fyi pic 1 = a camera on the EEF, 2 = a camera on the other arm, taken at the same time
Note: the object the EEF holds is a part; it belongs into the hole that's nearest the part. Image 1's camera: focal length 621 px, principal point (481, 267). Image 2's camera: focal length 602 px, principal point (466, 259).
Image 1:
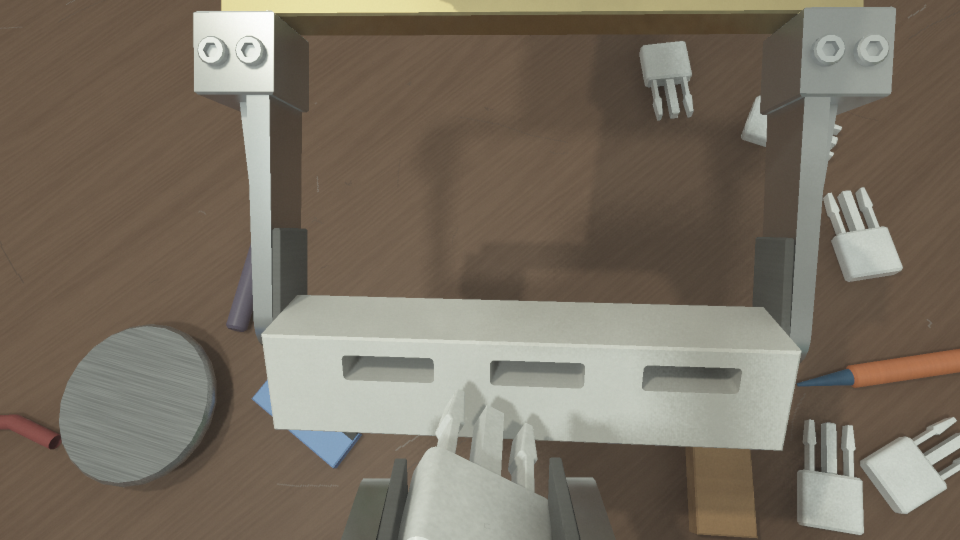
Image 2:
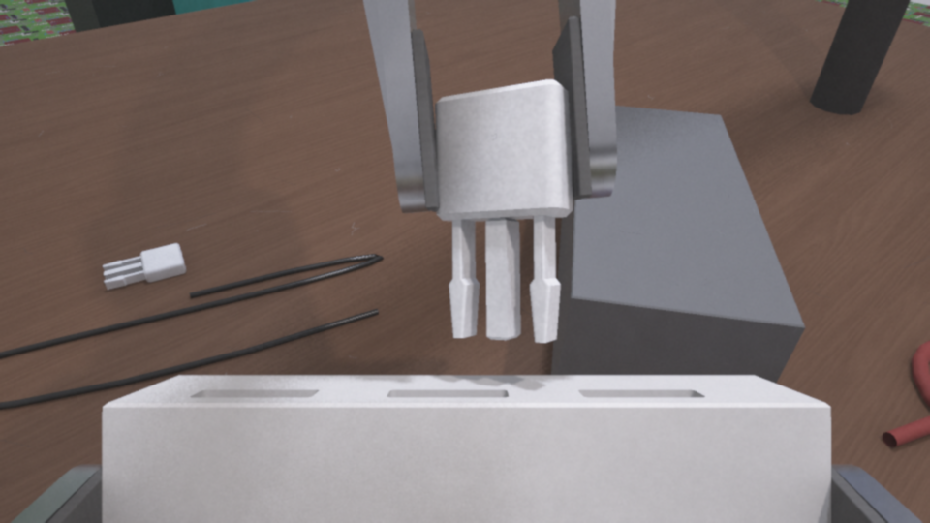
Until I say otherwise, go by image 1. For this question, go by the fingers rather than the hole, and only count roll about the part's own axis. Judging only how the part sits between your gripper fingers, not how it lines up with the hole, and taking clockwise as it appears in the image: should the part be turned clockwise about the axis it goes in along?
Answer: No
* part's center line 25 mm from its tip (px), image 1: (480, 512)
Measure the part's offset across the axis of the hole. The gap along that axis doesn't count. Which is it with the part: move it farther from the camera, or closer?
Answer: Move it closer to the camera, 5.4 mm.
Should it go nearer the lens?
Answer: Yes
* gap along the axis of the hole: 7.9 mm
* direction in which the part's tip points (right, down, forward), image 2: [0.01, 1.00, -0.01]
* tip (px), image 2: (504, 338)
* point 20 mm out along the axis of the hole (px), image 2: (448, 263)
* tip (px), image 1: (489, 417)
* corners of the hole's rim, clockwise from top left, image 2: (390, 389), (507, 389), (509, 397), (385, 397)
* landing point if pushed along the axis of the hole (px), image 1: (491, 395)
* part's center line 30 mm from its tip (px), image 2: (501, 154)
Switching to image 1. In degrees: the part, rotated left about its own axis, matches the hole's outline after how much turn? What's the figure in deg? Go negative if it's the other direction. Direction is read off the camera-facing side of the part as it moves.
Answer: +28
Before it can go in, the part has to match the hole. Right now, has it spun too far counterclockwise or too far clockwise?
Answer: clockwise
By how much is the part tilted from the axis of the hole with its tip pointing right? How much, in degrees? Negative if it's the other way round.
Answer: -1
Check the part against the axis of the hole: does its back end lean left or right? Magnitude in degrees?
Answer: right, 1°
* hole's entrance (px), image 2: (448, 393)
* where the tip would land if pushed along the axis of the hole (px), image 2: (504, 386)
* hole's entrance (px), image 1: (537, 374)
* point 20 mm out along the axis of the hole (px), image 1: (538, 435)
